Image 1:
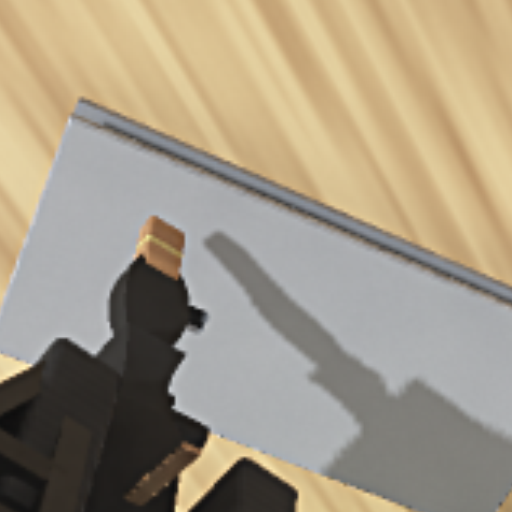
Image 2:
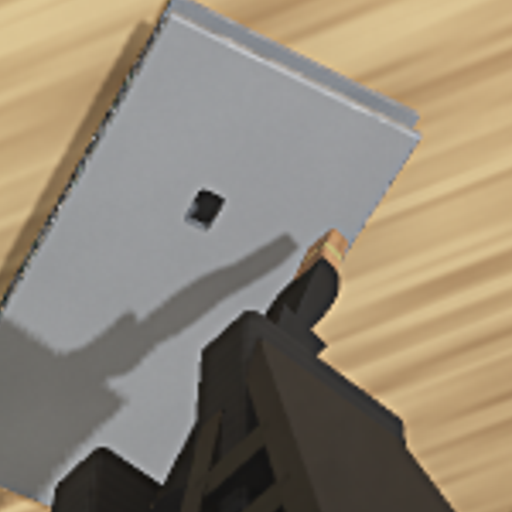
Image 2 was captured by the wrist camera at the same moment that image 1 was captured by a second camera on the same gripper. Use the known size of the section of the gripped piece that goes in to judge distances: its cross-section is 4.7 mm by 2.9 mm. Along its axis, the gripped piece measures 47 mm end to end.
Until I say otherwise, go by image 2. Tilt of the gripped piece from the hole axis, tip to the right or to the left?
right
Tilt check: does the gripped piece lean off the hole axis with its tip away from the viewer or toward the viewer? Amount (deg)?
away, 0.7 degrees
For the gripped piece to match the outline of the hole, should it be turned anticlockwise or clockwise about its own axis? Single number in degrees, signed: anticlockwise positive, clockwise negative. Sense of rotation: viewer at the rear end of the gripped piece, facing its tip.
14.5
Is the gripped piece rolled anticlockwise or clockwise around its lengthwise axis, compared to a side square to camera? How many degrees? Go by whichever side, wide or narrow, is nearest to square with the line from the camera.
clockwise, 22.1 degrees
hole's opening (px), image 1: (186, 316)
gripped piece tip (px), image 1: (163, 231)
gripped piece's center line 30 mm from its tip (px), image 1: (128, 425)
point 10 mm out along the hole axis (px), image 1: (176, 356)
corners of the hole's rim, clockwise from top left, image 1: (171, 297), (211, 313), (200, 335), (161, 319)
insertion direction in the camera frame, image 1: [-0.02, -0.57, 0.82]
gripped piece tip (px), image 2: (328, 245)
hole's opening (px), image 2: (204, 210)
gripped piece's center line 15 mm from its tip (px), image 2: (295, 316)
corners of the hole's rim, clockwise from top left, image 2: (201, 187), (227, 199), (206, 232), (181, 220)
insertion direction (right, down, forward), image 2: [-0.06, -0.36, 0.93]
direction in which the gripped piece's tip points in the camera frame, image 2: [0.19, -0.32, 0.93]
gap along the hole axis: 8 mm
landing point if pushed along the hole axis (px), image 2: (328, 211)
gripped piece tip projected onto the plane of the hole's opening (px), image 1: (171, 204)
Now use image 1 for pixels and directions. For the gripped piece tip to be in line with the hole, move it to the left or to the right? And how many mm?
right, 5 mm
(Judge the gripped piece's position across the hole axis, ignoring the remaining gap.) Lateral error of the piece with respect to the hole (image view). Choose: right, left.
Left
